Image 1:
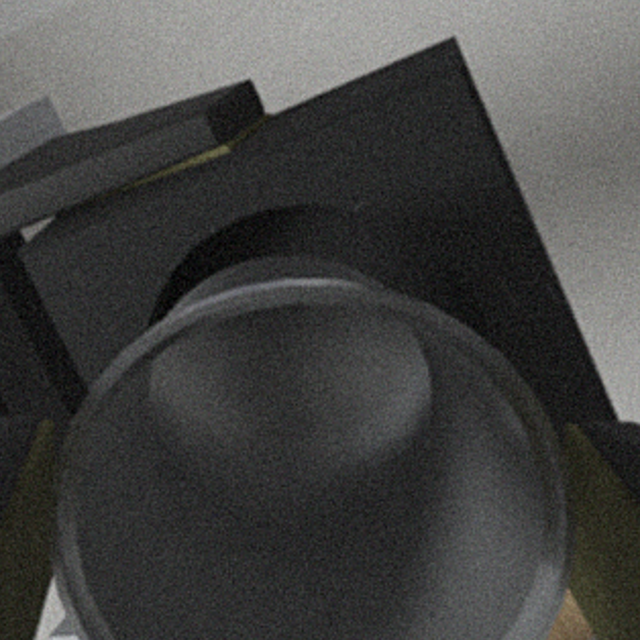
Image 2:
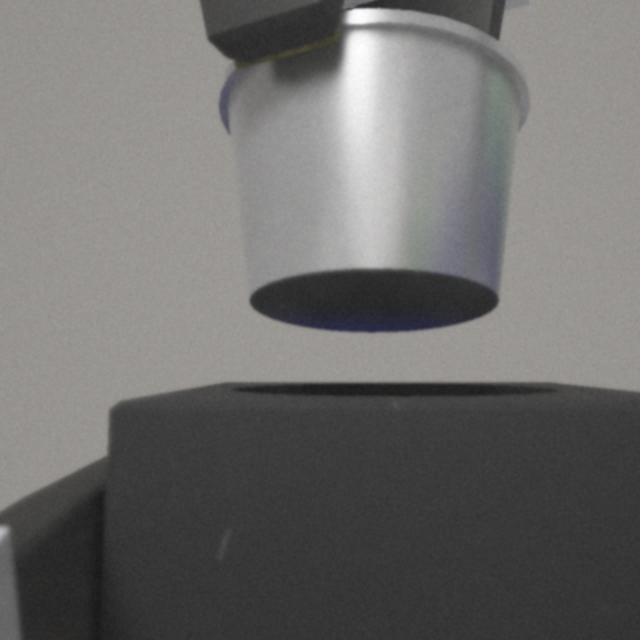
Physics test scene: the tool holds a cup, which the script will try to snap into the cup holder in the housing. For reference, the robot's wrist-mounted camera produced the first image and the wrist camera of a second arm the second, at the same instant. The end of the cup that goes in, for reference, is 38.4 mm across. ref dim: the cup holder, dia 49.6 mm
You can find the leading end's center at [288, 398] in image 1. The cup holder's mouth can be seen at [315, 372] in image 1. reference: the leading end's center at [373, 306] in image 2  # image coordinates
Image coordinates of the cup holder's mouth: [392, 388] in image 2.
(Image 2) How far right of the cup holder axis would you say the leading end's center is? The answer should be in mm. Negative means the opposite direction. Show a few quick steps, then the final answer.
Leading end at [373, 306], cup holder at [392, 388]
Gap along the axis ≈ 12.7 mm
Pushed straight in, it lands at [373, 388]
Its miss has a component of 18.6 px left
Scale that way ≈ 6.5 px/mm
Offset = 18.6 / 6.5 = 2.9 mm
Final answer: -2.9
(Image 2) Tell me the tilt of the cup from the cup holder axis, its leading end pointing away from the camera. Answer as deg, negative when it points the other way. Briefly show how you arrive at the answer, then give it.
If it were straight, the cup would be seen about 94° from end-on
It's seen about 105° from end-on
Its back end leans 105 - 94 = 11° away from the camera, so its leading end points towards the camera
Final answer: -11
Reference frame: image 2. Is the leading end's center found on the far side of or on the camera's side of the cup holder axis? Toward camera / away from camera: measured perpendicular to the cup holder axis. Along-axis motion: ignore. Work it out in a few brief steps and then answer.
Image 2: leading end at [373, 306], cup holder at [392, 388]
Image 1: leading end at [288, 398], cup holder at [315, 372]
Let g be the gap along the axis, d the offset away from image 2's camera, and s the offset to the right in image 2
s ≈ -2.9 mm
In image 2 it looks 12.7 mm out along the axis: 1.0 g + 0.04 d = 12.7
In image 1 it looks -2.7 mm across the axis (right is positive): 0.85 d + 0.52 s = -2.7
Solving: g = 12.8 mm, d = -1.4 mm
Final answer: camera's side
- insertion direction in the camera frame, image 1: [0.20, -0.25, 0.95]
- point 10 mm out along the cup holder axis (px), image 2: [391, 324]
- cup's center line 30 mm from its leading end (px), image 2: [373, 133]
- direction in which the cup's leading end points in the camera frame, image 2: [-0.01, 0.96, -0.29]
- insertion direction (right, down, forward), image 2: [0.00, 0.99, -0.12]
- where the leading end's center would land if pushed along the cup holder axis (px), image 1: [298, 357]
